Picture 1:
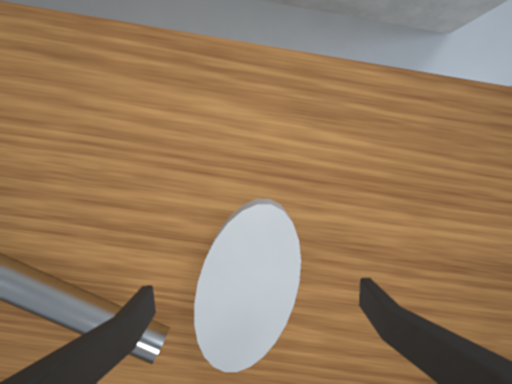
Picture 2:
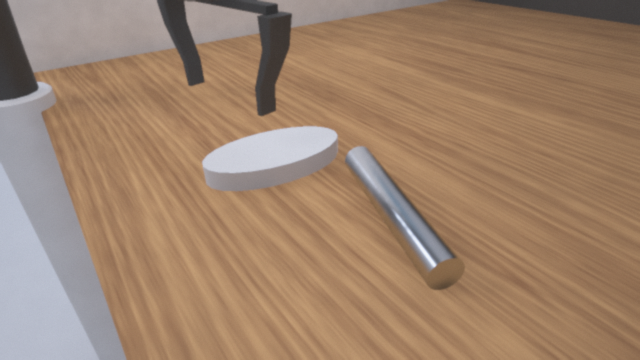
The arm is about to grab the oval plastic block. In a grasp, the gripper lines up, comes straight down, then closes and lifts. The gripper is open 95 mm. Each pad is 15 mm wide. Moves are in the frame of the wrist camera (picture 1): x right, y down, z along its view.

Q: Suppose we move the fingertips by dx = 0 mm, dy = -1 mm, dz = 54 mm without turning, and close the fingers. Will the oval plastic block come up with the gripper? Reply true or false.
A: false

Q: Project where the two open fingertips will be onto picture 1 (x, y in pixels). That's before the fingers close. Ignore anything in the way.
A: [187, 264] and [326, 259]

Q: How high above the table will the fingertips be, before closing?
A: 24 mm
